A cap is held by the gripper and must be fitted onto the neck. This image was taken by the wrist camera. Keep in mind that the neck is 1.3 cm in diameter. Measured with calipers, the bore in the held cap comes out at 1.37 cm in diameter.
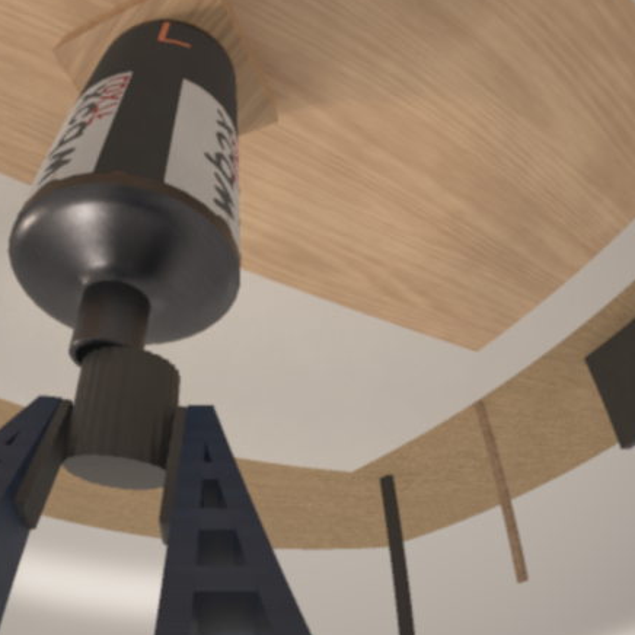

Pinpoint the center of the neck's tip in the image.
(105, 360)
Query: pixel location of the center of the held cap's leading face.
(130, 373)
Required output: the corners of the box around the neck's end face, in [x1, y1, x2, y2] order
[68, 338, 142, 378]
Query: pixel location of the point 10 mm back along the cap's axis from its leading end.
(123, 424)
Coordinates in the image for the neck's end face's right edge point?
(142, 366)
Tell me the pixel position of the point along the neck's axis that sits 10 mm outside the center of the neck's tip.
(96, 412)
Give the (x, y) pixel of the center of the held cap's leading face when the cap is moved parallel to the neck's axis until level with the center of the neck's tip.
(130, 372)
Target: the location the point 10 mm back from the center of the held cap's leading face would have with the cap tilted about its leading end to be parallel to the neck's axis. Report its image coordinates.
(123, 424)
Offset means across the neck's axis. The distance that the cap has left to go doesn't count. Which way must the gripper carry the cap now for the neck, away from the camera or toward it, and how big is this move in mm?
Toward the camera, 2.7 mm.
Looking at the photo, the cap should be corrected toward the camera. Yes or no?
Yes
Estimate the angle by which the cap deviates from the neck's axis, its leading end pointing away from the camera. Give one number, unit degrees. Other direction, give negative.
0.0
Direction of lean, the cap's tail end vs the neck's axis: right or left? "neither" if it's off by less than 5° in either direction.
neither
